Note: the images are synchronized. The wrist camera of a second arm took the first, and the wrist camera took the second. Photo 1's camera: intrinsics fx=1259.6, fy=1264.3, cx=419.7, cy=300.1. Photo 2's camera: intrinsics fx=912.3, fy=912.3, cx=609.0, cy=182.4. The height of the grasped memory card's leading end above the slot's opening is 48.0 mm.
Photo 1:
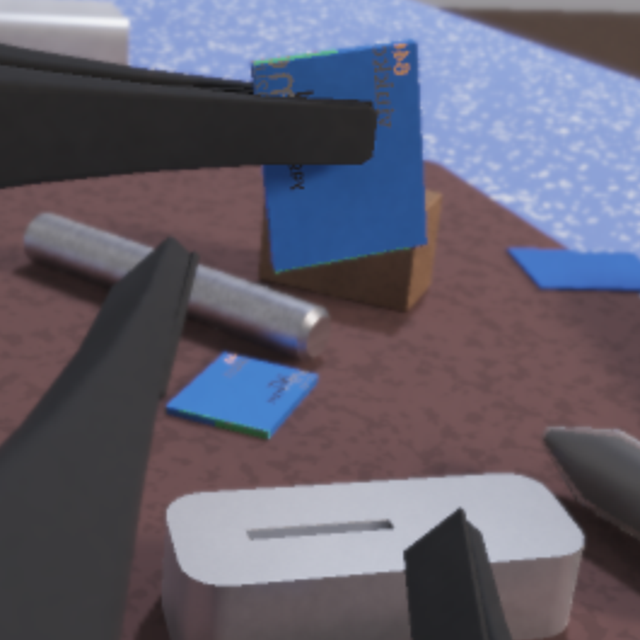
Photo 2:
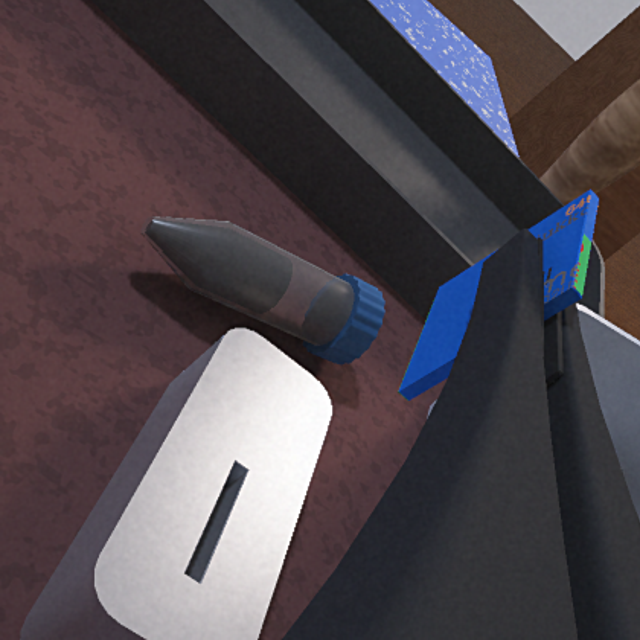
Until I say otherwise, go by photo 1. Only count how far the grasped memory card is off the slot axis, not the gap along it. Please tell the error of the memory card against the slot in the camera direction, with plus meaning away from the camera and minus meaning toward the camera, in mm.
+1.0 mm
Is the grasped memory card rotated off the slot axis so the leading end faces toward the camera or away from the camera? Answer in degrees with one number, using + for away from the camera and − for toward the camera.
5.9
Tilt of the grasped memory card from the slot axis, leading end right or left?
right
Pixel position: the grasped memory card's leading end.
(350,256)
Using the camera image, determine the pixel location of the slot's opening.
(321,529)
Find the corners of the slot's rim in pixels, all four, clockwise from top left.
(246,530), (389,519), (394,528), (250,539)
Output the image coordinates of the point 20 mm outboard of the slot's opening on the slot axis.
(333,422)
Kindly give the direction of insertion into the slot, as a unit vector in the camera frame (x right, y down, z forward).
[-0.12, 0.92, 0.37]
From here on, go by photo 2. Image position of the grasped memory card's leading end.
(424,340)
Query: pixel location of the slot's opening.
(219,517)
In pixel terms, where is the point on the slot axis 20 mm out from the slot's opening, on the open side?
(302,448)
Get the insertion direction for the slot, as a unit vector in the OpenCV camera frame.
[-0.75, 0.62, 0.22]
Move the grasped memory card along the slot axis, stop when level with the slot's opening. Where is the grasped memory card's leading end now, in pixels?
(214,513)
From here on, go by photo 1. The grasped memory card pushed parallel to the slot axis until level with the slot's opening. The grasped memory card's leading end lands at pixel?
(321,525)
